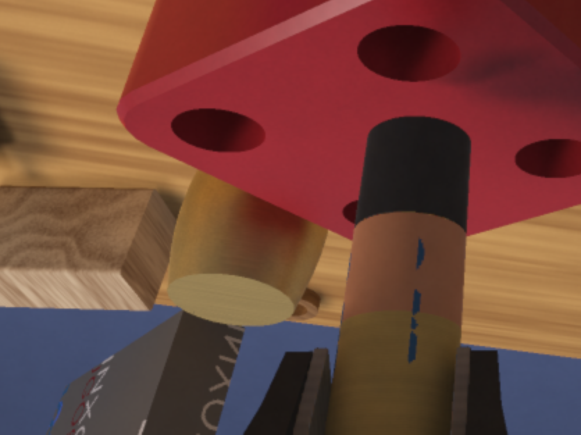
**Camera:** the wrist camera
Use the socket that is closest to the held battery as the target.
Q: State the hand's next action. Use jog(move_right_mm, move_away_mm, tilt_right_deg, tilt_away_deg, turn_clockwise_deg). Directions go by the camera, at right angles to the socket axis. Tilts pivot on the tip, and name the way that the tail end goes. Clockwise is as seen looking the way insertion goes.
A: jog(-2.6, -4.0, 1, 0, 0)
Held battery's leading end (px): (419, 139)
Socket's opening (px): (409, 54)
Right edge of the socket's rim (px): (460, 58)
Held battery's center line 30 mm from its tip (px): (395, 382)
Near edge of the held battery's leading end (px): (422, 114)
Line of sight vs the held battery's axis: 63°
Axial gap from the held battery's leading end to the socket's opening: 11.0 mm
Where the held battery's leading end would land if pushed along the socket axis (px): (425, 70)
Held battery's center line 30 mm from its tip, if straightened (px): (398, 382)
